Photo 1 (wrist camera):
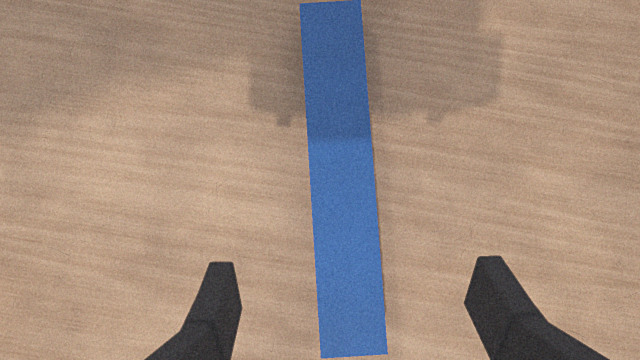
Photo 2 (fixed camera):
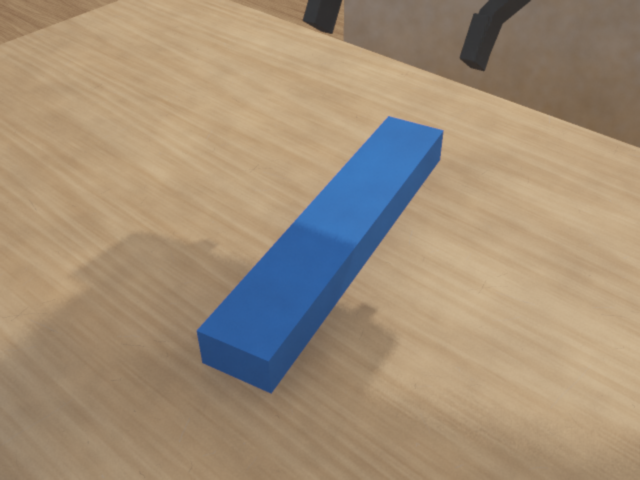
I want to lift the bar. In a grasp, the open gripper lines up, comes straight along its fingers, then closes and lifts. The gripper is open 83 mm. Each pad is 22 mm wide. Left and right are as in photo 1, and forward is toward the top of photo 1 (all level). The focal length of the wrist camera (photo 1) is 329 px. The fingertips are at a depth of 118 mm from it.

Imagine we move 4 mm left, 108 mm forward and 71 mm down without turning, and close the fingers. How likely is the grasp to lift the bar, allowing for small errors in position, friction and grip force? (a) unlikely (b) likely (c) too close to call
a

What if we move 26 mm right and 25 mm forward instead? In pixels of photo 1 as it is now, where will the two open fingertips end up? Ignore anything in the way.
(310, 214) and (537, 209)

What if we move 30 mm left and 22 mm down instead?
(181, 273) and (376, 269)

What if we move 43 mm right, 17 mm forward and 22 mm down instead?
(352, 232) and (544, 228)

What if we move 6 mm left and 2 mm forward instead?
(220, 280) and (451, 275)

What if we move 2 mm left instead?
(231, 285) and (462, 280)

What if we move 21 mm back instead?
(237, 347) and (471, 342)

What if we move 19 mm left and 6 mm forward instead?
(187, 268) and (417, 263)

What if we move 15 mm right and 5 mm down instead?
(282, 282) and (505, 278)
